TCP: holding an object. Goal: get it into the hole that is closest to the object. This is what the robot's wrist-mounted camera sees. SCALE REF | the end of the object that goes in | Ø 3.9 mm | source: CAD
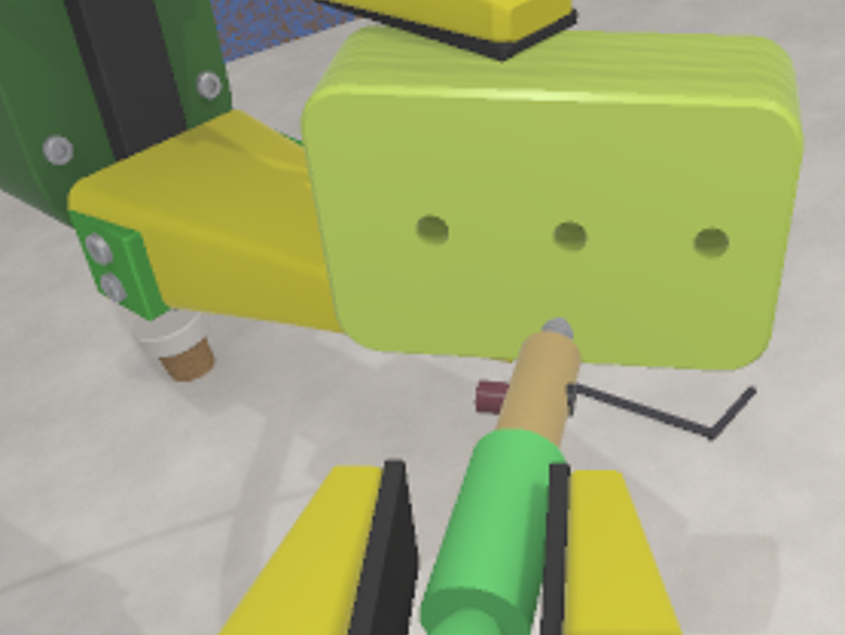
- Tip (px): (559,324)
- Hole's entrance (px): (570,237)
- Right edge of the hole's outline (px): (586,240)
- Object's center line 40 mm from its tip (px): (489,571)
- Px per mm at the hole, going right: 8.0
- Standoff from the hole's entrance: 12 mm
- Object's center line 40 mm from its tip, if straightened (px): (516,573)
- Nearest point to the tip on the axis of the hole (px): (560,290)
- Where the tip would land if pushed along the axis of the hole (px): (569,271)
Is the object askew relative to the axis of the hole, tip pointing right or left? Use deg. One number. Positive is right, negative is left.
4
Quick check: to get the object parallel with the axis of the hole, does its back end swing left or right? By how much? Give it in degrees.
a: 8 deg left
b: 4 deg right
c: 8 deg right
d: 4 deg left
b
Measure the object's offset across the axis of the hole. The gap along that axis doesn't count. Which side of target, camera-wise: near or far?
Far.
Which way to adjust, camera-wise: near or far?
Near.
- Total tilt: 4 deg
